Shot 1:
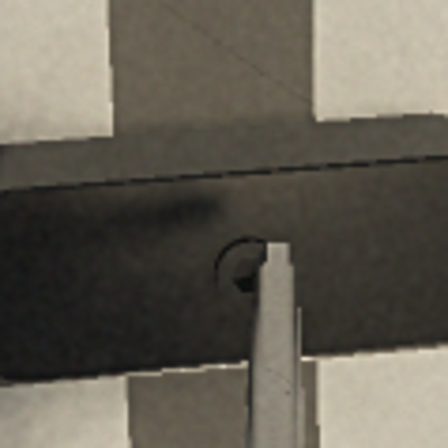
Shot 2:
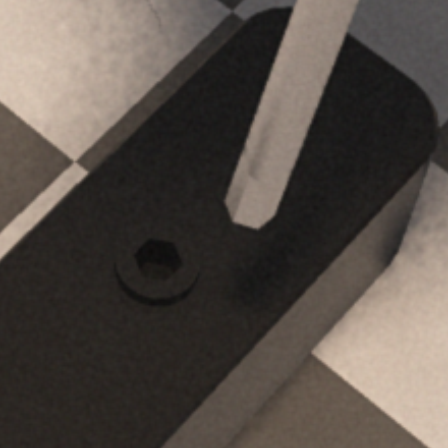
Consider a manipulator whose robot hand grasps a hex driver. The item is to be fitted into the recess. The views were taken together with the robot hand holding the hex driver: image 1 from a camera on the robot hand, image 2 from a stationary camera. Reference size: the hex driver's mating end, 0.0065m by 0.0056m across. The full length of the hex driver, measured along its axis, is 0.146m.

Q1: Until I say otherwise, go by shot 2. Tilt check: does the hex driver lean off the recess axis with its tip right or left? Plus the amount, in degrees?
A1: 6° left
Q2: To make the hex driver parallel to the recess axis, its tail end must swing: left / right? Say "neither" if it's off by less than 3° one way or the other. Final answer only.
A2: Left
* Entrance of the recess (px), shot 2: (157, 259)
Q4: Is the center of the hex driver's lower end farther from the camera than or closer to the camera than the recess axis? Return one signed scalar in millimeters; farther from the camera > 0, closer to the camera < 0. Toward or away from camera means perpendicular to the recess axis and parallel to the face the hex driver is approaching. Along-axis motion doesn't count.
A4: -5.6
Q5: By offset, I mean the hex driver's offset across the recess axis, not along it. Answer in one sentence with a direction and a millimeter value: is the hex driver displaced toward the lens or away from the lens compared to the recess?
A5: It is displaced 5.6 mm toward the lens.
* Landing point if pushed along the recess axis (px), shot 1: (243, 208)
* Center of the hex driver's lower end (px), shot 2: (248, 210)
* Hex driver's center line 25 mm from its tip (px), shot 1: (276, 318)
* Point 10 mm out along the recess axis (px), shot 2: (162, 227)
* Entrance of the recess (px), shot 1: (250, 275)
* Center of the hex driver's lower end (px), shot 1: (277, 259)
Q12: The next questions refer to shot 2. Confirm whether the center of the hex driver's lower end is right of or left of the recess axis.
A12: Right
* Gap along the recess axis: 29.7 mm
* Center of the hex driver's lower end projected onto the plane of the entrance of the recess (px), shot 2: (228, 308)
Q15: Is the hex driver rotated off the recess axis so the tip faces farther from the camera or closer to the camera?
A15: Closer
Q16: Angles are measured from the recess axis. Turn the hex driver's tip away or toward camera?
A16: away
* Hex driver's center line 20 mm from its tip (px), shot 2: (285, 111)
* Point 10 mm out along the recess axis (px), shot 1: (261, 293)
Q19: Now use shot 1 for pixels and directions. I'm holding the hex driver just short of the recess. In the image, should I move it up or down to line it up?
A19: down
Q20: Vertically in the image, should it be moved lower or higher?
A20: Lower
